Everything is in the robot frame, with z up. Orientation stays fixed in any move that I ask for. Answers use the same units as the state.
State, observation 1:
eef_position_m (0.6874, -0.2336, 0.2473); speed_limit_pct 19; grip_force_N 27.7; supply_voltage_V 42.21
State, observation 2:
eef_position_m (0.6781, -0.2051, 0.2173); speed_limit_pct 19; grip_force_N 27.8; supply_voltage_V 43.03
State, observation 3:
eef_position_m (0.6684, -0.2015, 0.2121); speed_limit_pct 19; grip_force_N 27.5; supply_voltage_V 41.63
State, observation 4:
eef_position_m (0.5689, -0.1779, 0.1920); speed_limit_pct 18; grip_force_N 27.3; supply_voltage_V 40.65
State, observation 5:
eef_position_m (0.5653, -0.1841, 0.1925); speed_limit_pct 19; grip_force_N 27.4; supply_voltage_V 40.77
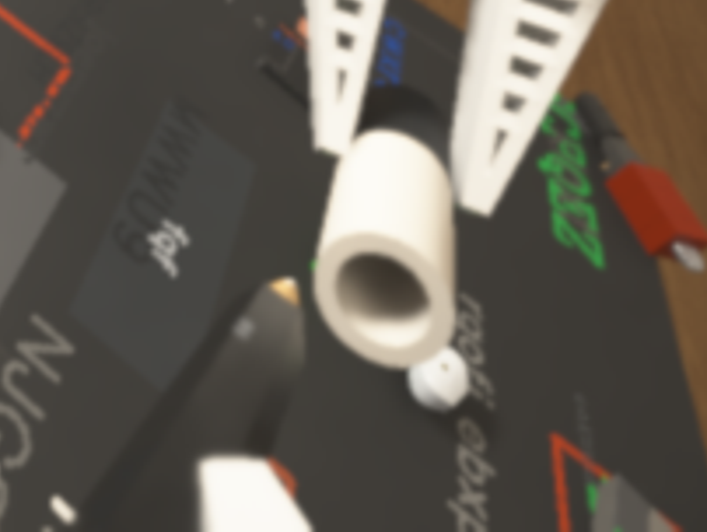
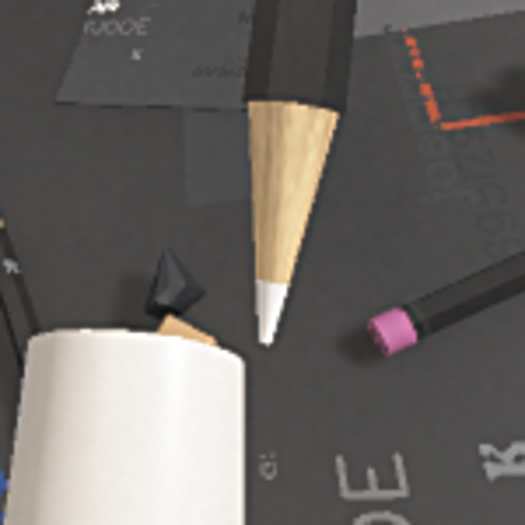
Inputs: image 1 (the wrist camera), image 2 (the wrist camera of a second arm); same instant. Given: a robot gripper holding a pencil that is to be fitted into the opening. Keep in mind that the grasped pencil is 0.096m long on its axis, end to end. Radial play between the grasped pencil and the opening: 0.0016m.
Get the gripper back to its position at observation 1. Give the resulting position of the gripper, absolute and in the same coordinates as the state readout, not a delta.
(0.6874, -0.2336, 0.2473)
